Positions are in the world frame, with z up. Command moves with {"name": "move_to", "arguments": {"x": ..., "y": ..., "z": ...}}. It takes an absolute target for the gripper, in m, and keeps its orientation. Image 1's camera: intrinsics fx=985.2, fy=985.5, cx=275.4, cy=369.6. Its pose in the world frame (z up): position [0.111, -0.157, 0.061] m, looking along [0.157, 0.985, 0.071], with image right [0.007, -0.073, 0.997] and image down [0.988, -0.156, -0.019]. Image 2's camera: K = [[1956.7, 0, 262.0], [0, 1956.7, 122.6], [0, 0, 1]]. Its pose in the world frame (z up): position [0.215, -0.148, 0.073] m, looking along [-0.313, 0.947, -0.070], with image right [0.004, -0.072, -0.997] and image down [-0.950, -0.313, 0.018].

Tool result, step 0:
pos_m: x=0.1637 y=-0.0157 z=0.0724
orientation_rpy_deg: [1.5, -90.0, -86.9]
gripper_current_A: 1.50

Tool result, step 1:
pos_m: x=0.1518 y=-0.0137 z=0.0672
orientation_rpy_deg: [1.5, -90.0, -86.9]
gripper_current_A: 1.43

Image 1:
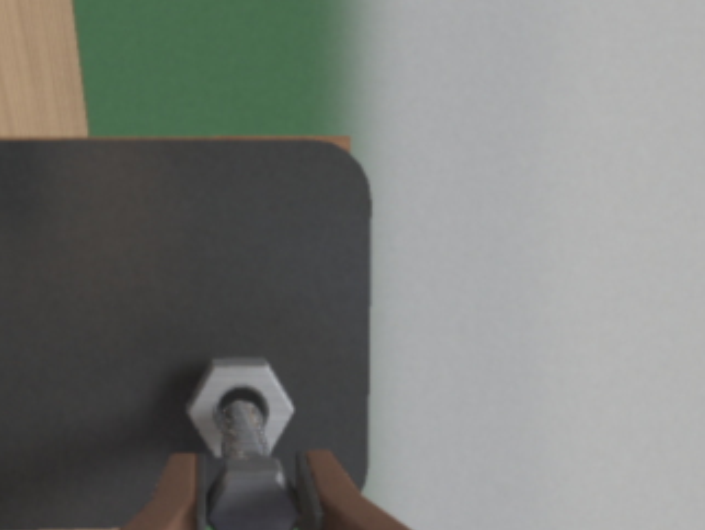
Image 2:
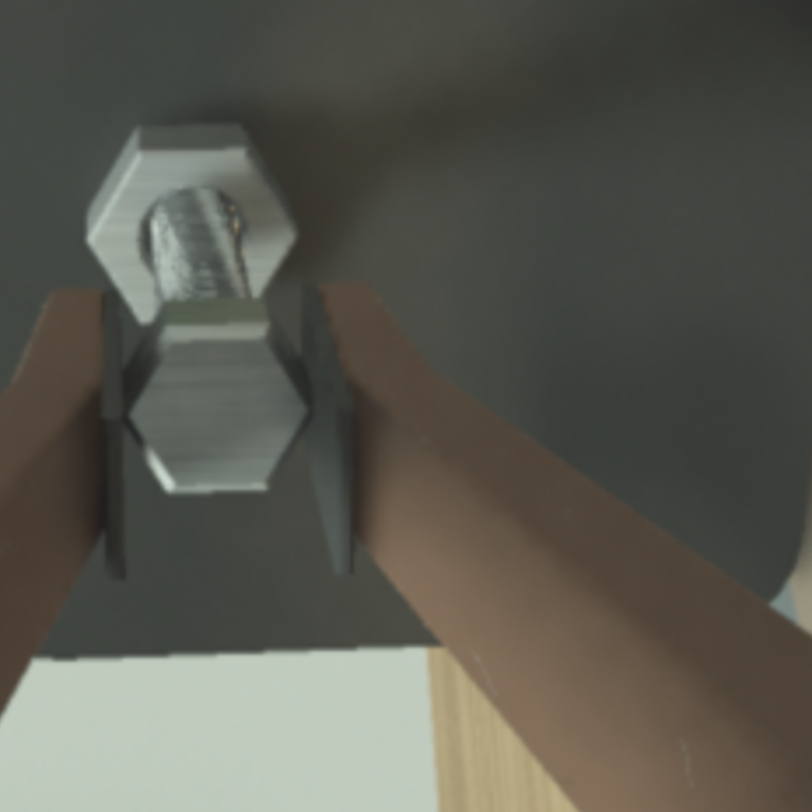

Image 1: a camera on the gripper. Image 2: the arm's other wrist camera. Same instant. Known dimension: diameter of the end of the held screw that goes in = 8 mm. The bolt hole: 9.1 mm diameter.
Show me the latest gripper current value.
1.43 A

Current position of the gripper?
x=0.1518 y=-0.0137 z=0.0672

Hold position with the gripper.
{"name": "move_to", "arguments": {"x": 0.1518, "y": -0.0137, "z": 0.0672}}
